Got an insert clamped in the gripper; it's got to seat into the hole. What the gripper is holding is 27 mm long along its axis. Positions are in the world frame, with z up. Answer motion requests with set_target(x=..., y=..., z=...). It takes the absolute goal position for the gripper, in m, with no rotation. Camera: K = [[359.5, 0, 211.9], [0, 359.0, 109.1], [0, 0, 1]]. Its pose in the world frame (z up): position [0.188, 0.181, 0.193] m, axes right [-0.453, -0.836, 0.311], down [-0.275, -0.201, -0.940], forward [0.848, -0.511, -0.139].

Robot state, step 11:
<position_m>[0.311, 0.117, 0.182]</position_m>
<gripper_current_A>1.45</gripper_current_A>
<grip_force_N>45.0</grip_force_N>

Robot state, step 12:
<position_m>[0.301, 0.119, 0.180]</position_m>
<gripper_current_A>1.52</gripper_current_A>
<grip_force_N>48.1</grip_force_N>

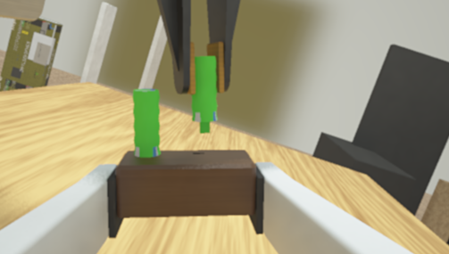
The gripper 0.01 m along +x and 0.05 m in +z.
set_target(x=0.311, y=0.119, z=0.230)
